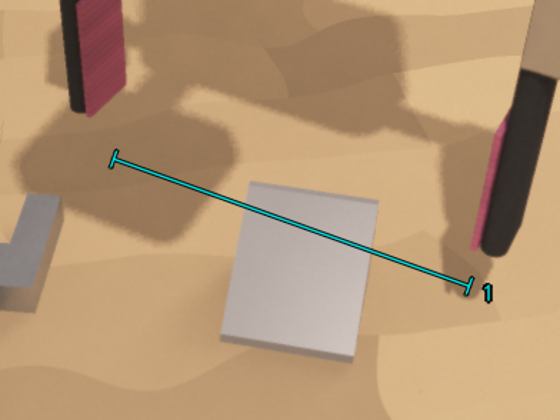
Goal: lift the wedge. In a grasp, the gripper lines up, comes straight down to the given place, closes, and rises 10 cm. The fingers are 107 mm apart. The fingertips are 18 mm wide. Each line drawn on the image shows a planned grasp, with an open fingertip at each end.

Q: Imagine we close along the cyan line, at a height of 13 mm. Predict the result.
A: It's held firmly, and lifts cleanly.
